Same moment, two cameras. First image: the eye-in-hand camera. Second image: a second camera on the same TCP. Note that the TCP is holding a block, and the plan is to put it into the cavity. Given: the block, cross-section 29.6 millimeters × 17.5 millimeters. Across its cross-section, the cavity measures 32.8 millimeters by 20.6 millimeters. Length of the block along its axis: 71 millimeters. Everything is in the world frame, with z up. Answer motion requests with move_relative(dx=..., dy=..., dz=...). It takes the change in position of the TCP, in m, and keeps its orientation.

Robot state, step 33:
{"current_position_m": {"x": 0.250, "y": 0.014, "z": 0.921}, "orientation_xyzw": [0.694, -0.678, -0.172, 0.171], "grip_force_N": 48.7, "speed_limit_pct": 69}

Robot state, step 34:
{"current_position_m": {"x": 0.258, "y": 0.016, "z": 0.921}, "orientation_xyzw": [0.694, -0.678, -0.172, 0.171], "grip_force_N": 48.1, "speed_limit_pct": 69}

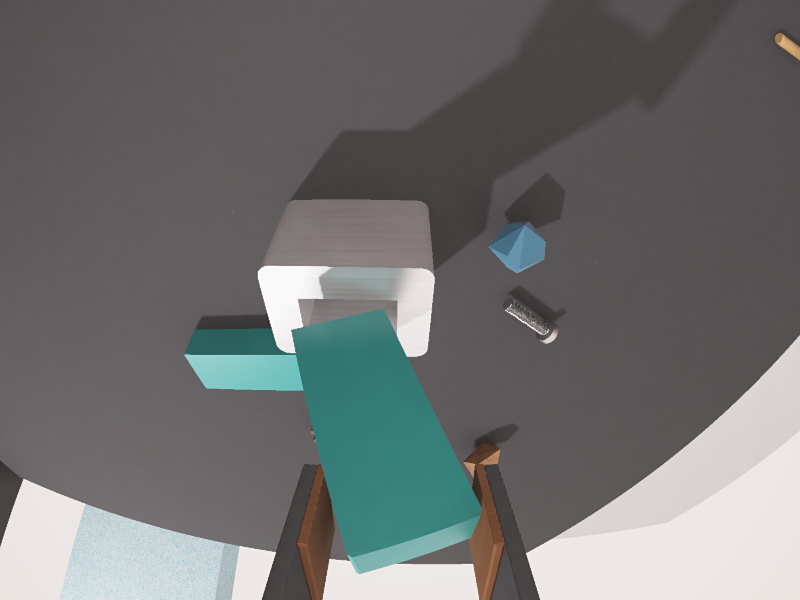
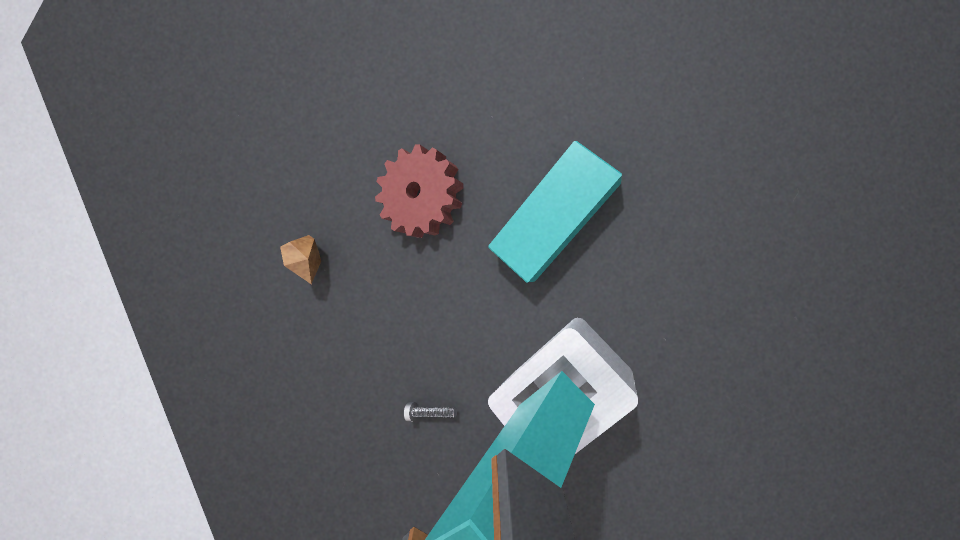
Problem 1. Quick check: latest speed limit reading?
69%
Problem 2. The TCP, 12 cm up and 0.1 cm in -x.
move_relative(dx=-0.001, dy=0.000, dz=0.120)
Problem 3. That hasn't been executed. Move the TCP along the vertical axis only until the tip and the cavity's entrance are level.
move_relative(dx=0.000, dy=0.000, dz=-0.009)
